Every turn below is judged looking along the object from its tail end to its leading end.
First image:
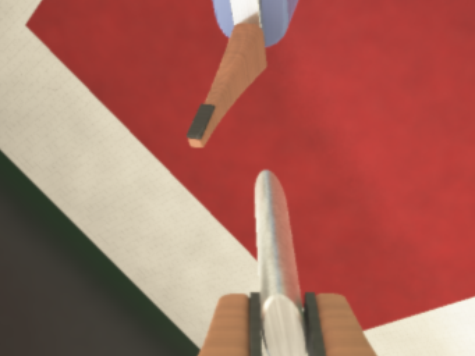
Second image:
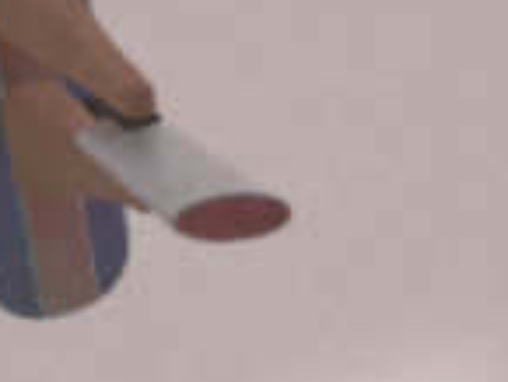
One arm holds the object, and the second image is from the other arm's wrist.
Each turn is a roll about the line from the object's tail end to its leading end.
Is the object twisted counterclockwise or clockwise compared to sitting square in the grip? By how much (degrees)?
Counterclockwise, 11 degrees
